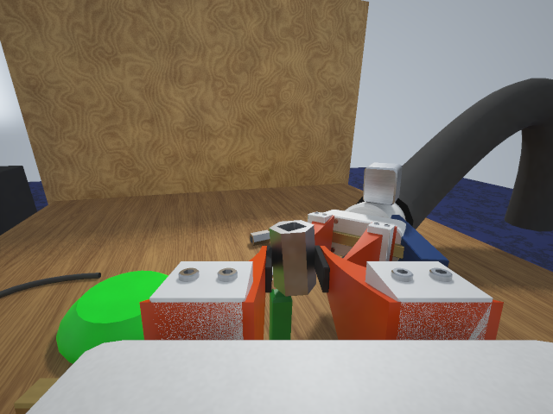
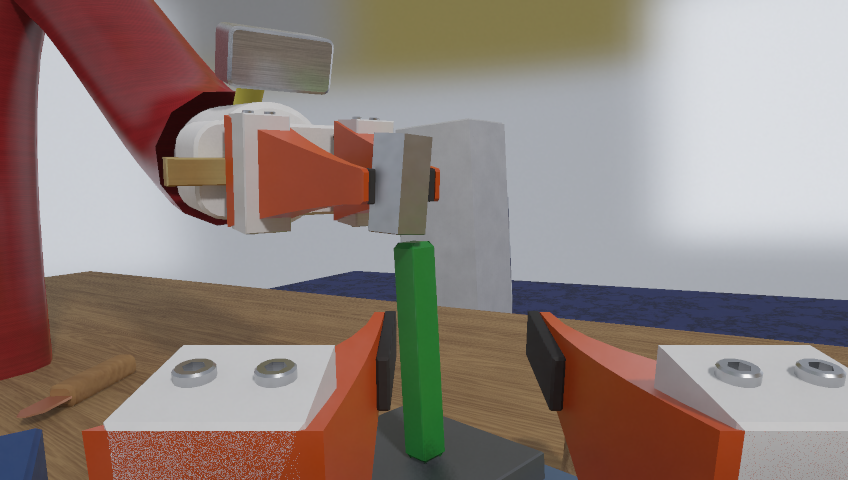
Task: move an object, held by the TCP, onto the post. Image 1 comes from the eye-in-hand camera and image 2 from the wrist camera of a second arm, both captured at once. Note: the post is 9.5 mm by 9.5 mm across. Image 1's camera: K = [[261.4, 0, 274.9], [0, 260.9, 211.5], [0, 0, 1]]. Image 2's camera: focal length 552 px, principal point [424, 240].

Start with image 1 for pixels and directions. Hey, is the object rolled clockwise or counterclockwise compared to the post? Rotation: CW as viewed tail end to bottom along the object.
counterclockwise
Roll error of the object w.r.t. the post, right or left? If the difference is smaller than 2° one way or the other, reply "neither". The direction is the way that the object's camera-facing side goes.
right
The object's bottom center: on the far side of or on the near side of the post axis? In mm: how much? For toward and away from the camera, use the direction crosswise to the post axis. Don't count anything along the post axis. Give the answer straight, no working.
0.9 mm to the far side
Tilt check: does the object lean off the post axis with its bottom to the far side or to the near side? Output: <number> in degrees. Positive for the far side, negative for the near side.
-5
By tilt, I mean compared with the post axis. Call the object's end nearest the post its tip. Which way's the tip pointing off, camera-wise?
Toward the camera.
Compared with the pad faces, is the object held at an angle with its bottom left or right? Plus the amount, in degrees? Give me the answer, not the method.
4° right
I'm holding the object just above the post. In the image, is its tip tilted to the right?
Yes
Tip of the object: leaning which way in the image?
Right
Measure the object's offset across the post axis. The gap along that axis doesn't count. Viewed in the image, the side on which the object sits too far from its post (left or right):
Right
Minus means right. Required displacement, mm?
6.5 mm
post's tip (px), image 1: [280, 292]
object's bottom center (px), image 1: [295, 285]
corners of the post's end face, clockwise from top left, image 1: [271, 288], [287, 287], [290, 297], [273, 298]
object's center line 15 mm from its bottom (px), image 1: [293, 256]
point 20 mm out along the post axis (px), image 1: [282, 255]
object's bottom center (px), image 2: [395, 231]
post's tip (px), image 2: [413, 241]
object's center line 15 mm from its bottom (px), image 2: [399, 182]
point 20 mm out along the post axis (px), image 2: [410, 178]
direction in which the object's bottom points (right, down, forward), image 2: [-0.07, 0.99, 0.11]
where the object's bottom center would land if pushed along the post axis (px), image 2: [396, 243]
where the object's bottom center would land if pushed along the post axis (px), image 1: [294, 292]
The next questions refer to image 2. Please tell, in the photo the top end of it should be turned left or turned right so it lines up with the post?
left
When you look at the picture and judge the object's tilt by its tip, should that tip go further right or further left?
The tip should go further right.
